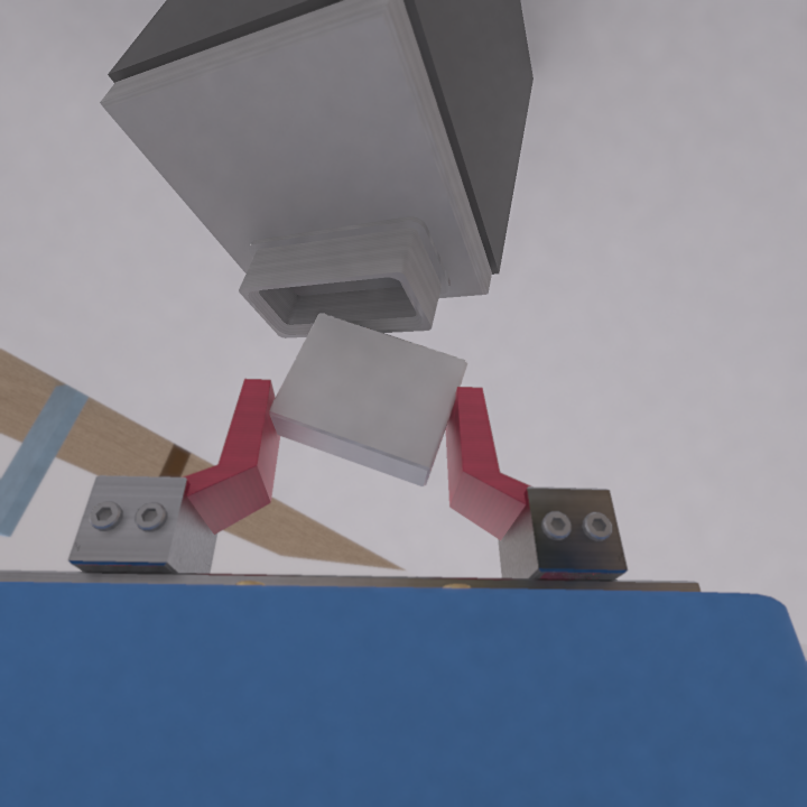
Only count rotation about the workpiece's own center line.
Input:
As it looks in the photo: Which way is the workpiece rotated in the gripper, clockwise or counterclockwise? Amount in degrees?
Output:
1° counterclockwise
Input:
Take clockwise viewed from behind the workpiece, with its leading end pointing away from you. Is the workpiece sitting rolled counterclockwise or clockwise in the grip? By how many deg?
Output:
1° counterclockwise
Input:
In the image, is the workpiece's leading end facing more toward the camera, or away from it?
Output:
away
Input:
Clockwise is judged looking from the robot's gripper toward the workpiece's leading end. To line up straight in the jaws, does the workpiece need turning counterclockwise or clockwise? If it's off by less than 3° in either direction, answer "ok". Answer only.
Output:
ok
